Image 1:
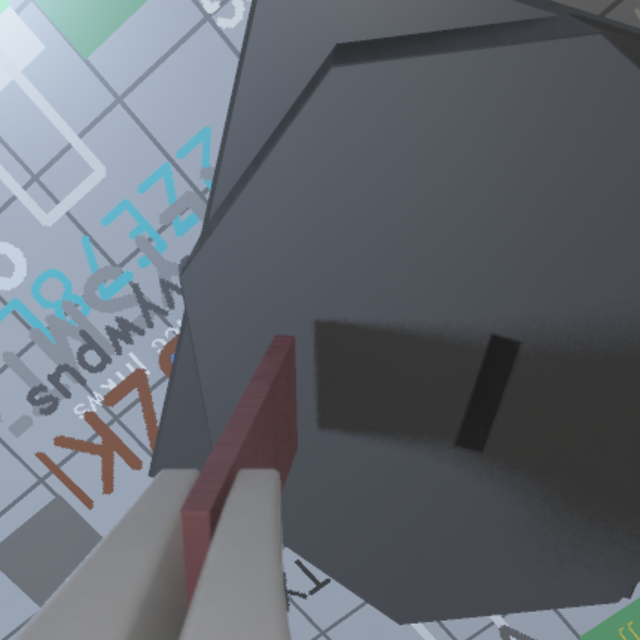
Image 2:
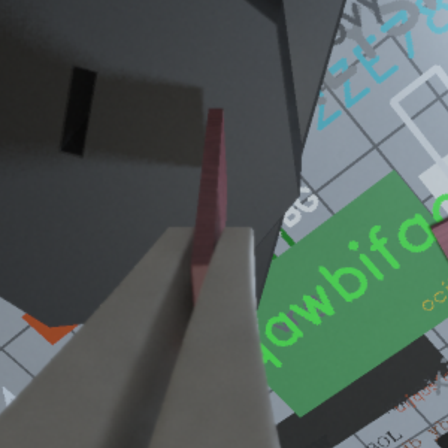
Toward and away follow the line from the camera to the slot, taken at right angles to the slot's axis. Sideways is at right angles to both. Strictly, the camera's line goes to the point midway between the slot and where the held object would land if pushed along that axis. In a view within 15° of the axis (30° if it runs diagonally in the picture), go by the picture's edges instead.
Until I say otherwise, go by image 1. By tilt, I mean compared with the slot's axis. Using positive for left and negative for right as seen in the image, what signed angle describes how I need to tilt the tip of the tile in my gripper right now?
4°
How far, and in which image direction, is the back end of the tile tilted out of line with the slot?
4° to the left
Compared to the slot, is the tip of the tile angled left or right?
Right.
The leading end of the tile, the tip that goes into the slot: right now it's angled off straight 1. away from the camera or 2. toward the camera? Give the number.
1
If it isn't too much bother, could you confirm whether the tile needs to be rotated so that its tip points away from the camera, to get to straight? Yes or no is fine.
No
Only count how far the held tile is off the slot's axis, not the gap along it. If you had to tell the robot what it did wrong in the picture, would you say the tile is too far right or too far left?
I'd say it's too far left.
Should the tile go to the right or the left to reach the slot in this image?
The right
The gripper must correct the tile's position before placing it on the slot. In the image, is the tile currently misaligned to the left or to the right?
To the left
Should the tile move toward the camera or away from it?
away
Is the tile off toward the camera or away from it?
toward
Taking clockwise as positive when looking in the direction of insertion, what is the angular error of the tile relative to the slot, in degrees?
-16°
